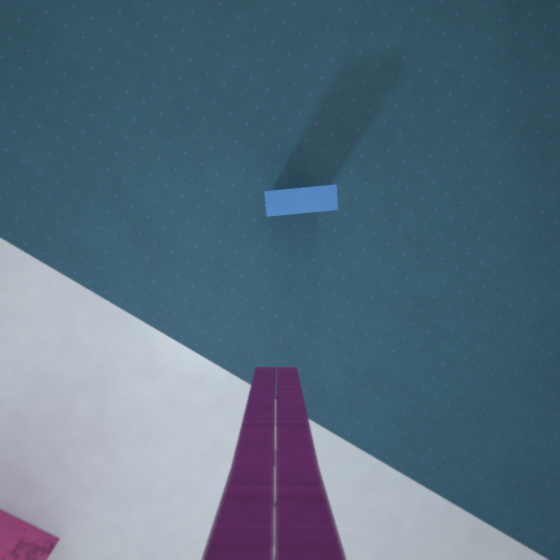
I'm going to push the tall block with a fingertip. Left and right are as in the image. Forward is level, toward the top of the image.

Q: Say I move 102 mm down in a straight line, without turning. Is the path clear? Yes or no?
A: Yes
